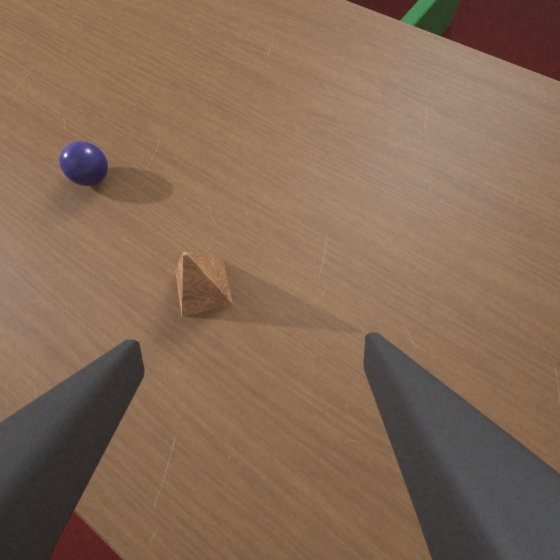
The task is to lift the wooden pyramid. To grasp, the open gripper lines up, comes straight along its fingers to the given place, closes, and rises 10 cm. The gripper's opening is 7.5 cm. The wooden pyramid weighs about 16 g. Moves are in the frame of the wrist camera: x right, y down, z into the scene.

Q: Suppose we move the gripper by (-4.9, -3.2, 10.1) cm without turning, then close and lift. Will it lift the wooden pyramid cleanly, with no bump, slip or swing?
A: No
